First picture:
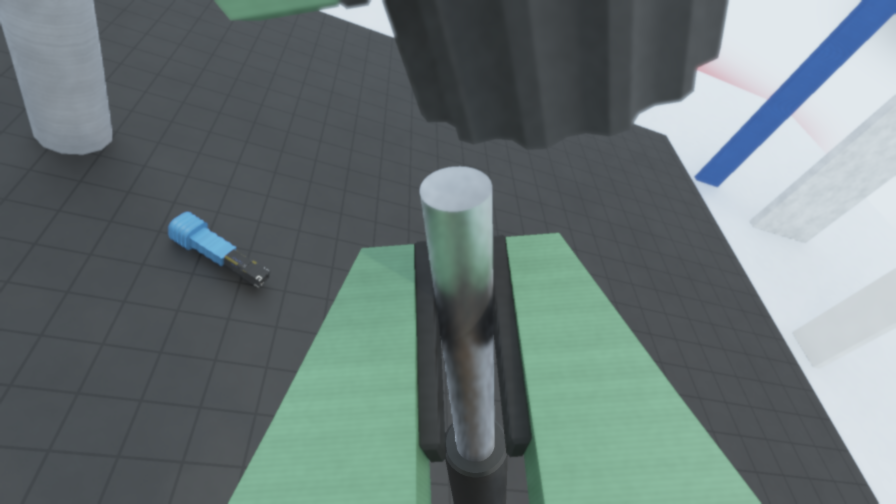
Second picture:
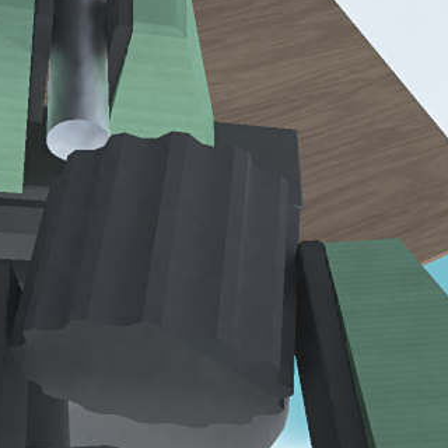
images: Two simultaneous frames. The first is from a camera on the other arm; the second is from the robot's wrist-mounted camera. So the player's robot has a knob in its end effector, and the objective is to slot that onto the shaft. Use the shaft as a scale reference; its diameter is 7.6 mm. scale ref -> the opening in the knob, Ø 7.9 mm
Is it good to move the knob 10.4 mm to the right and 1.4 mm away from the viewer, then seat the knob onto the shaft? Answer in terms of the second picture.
Not yet. That move goes the wrong way. Tilt the knob's tail end 11.1° to the right, pivoting on its leading end. Shift the knob 10.4 mm to the left and 1.4 mm away from the viewer. Then push it straight on.
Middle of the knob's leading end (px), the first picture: (554, 52)
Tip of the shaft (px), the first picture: (455, 188)
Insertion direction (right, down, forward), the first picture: [0.07, 0.70, 0.71]
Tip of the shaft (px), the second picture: (78, 141)
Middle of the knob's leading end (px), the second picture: (172, 213)
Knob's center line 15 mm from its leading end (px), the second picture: (153, 338)
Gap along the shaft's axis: 12.1 mm
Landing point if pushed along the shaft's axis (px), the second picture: (165, 130)
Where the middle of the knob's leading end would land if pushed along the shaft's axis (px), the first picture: (545, 161)
